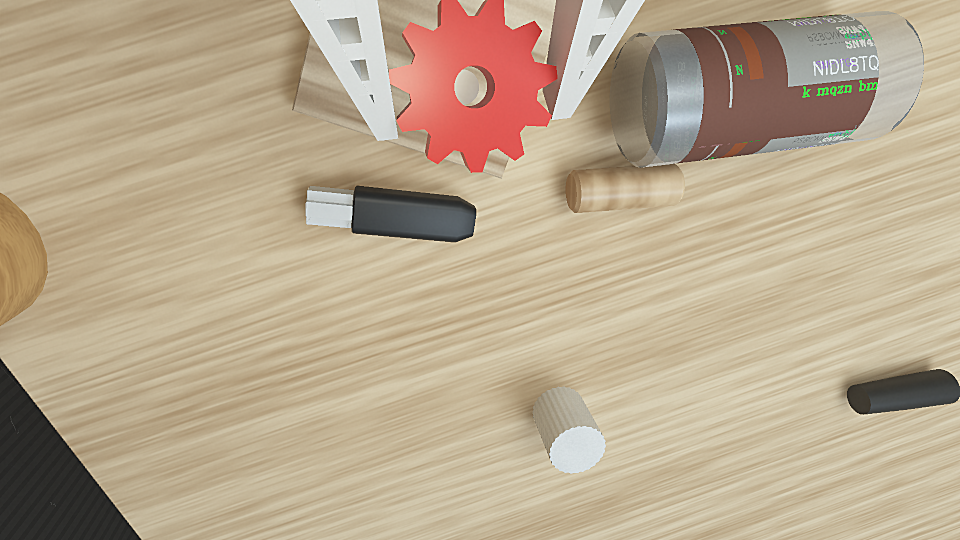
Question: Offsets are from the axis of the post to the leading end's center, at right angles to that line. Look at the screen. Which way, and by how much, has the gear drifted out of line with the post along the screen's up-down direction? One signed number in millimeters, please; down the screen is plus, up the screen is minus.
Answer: -0.8 mm
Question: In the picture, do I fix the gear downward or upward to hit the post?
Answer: Fix it downward in the picture.
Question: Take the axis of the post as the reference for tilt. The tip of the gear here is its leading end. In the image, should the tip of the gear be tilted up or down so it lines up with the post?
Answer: up
